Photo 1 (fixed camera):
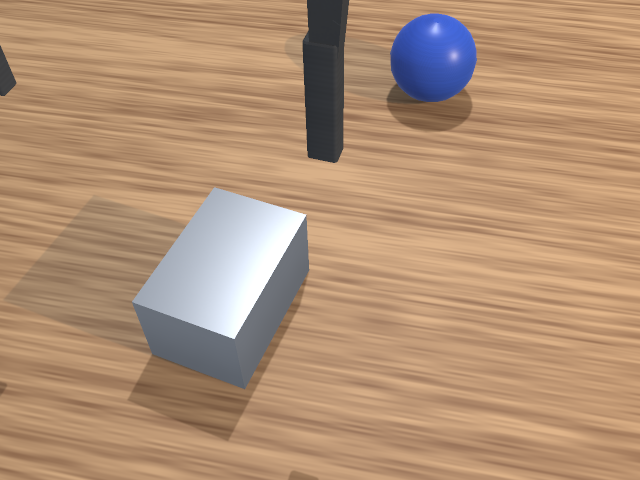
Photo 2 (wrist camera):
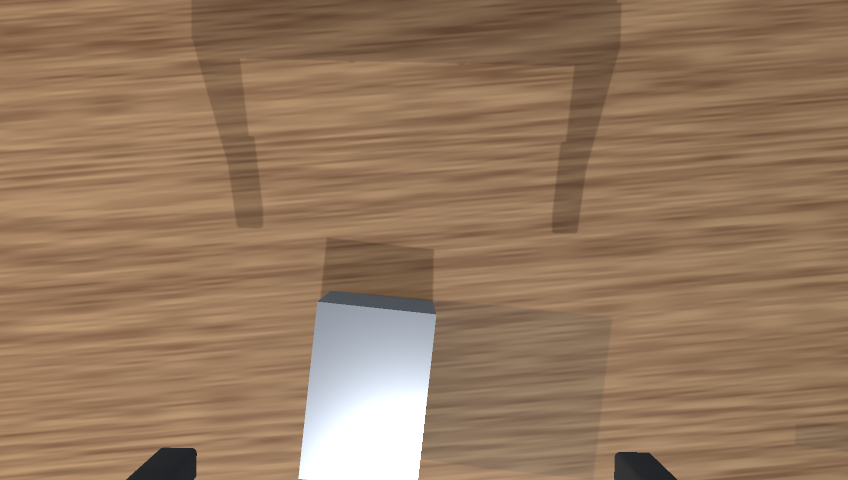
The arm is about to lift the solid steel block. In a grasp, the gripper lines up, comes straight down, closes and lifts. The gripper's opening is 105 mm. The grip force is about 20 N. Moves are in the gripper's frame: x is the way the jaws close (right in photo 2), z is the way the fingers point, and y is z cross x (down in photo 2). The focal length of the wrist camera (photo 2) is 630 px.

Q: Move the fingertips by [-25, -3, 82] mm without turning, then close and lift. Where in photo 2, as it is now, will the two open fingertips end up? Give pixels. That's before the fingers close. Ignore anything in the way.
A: [204, 371] and [480, 374]

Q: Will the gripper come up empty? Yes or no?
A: No

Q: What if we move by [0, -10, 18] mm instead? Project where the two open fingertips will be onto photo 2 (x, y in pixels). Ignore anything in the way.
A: [219, 404] and [594, 408]

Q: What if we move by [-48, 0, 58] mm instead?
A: [113, 397] and [422, 400]
